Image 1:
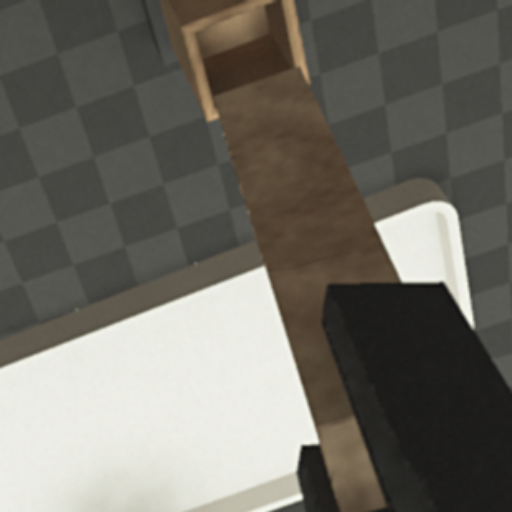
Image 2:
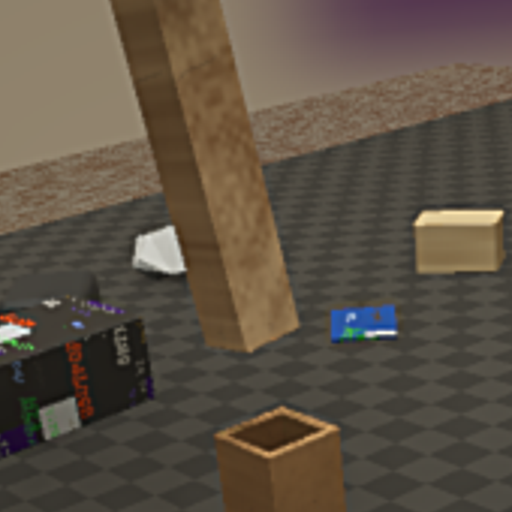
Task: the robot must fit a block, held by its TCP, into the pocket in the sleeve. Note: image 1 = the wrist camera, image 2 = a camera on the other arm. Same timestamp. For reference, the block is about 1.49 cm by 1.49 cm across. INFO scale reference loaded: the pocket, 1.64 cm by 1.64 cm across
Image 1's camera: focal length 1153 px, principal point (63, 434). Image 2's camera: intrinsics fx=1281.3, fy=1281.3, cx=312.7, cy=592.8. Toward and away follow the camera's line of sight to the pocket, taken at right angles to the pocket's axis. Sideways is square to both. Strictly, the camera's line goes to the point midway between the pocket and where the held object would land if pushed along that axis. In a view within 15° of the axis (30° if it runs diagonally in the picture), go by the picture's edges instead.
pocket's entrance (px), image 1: (247, 57)
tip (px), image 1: (266, 120)
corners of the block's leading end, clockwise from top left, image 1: (212, 96), (299, 65), (318, 143), (235, 172)
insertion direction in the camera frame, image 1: [-0.15, -0.69, 0.71]
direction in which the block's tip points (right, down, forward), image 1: [-0.03, -0.64, 0.77]
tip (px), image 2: (253, 337)
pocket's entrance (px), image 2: (275, 430)
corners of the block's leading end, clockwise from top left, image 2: (206, 347), (258, 322), (299, 327), (247, 353)
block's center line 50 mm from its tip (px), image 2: (190, 99)
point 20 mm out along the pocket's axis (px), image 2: (266, 346)
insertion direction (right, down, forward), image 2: [0.09, 0.86, 0.50]
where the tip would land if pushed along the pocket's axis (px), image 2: (264, 433)
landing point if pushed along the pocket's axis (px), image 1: (233, 59)

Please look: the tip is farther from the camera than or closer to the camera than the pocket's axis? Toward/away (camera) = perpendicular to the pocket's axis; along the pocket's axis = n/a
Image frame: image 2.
closer

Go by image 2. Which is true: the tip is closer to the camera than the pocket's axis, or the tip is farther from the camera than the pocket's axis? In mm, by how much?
closer, 1.1 mm

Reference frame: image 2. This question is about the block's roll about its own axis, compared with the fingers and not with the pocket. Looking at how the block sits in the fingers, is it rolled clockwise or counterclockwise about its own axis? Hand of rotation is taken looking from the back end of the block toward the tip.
counterclockwise

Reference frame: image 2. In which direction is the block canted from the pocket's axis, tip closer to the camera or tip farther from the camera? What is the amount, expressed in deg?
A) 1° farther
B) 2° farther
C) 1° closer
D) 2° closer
D

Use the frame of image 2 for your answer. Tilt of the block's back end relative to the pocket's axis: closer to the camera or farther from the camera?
farther

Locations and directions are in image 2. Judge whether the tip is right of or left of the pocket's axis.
left

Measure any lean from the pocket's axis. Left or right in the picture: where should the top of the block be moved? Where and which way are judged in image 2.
Right

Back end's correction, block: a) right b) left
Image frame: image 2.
a
